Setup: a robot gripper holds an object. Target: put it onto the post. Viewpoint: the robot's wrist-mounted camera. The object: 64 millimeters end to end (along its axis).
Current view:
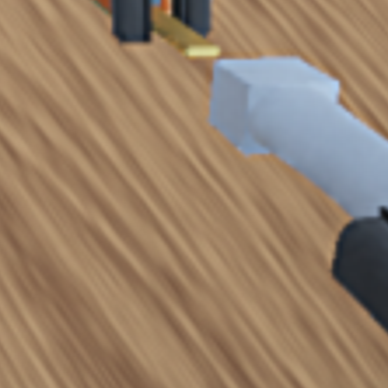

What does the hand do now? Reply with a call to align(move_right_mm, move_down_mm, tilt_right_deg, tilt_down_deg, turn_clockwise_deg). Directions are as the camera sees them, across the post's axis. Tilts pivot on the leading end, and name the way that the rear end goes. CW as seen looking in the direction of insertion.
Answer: align(0.0, 0.0, 0, 0, 0)
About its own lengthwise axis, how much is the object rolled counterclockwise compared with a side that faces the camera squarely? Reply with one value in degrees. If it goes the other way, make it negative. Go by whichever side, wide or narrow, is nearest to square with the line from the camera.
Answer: 34
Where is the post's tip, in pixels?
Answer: (203, 53)
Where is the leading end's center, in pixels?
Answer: (253, 89)
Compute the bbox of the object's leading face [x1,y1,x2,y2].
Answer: [207, 56, 297, 123]
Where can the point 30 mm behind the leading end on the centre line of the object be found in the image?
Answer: (365, 173)
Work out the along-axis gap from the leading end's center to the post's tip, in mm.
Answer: 19 mm
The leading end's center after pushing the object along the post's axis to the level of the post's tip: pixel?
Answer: (203, 53)
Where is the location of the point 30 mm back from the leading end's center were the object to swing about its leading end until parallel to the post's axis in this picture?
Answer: (365, 173)
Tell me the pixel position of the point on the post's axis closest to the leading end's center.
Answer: (253, 89)
